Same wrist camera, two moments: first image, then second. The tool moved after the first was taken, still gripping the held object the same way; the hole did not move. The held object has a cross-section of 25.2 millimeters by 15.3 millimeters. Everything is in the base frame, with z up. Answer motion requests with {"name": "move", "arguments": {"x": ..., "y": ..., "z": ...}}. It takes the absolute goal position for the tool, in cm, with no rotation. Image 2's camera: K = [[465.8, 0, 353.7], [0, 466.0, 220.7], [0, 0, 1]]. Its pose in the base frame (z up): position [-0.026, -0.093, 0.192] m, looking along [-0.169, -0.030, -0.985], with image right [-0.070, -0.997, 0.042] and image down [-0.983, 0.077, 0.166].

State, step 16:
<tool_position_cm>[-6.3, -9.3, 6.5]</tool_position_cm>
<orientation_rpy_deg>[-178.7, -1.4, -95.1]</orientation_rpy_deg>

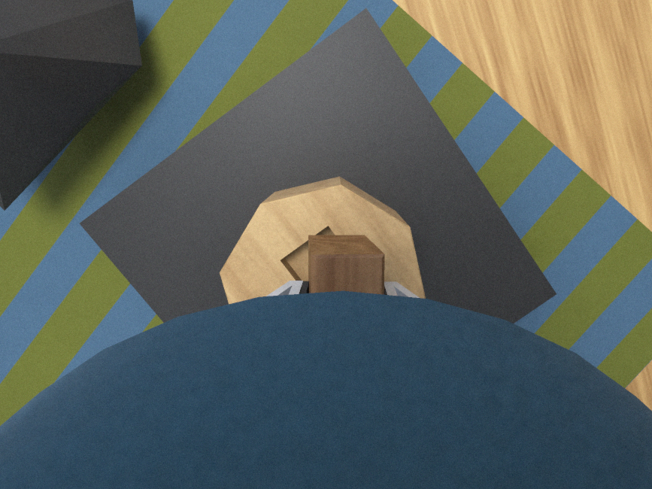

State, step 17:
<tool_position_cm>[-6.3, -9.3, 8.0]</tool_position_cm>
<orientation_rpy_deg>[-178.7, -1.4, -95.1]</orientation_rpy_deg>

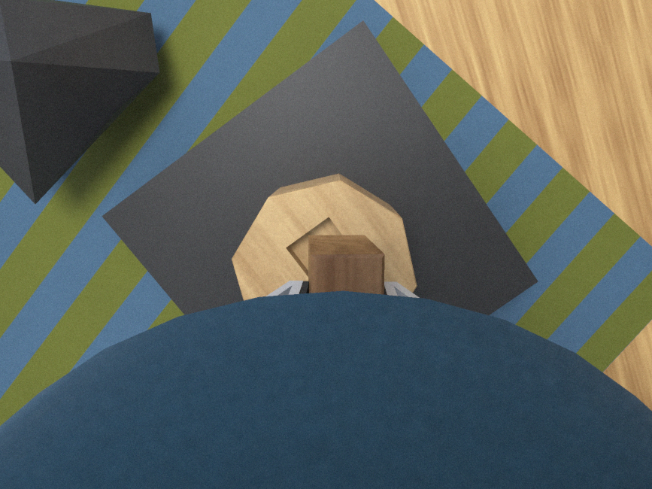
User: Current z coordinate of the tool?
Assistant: 8.0 cm

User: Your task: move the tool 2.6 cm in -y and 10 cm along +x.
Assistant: {"name": "move", "arguments": {"x": 3.7, "y": -11.9, "z": 8.0}}

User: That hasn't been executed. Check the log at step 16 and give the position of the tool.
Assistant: [-6.3, -9.3, 6.5]
